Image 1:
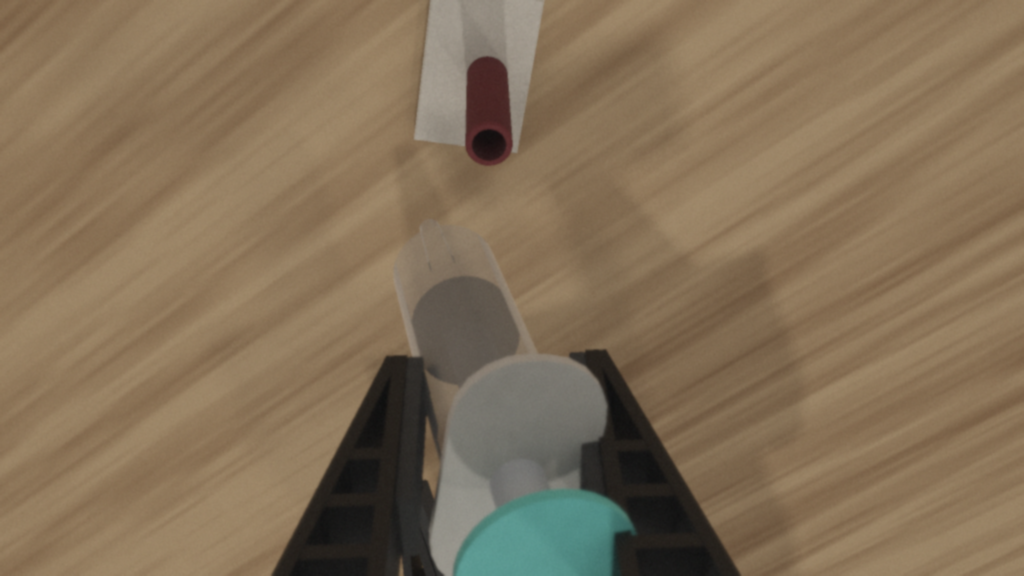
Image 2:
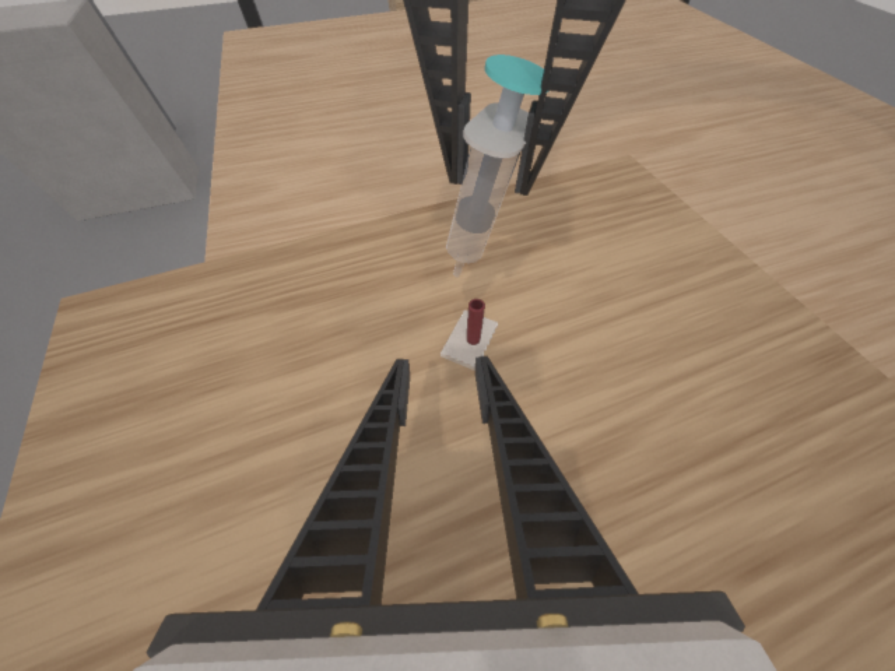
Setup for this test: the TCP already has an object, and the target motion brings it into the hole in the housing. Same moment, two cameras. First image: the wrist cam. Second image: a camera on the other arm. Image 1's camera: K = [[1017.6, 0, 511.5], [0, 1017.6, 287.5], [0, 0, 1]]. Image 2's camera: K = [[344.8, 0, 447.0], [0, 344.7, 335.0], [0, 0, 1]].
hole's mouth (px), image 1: (489, 145)
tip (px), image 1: (429, 227)
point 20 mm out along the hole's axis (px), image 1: (490, 193)
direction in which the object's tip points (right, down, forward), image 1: [-0.22, -0.47, 0.85]
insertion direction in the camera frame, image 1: [-0.03, -0.54, 0.84]
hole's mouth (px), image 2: (476, 304)
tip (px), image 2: (456, 274)
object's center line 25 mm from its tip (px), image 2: (469, 234)
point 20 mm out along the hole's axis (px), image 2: (479, 280)
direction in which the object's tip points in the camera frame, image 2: [-0.19, 0.53, 0.83]
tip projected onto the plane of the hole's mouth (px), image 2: (456, 305)
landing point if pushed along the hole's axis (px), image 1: (434, 164)

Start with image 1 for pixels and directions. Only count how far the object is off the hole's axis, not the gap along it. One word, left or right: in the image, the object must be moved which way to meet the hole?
right

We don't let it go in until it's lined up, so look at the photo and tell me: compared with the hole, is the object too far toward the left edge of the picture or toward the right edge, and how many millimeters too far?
Toward the left edge, 10.5 mm

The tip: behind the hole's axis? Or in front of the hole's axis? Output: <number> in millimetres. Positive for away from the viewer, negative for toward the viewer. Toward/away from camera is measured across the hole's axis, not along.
4.4

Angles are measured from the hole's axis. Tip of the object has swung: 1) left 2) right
1

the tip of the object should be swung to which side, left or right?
right

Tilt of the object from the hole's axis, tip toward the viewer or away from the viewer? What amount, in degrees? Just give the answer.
4.5° away

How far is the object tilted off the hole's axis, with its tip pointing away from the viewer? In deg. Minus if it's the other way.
4.5
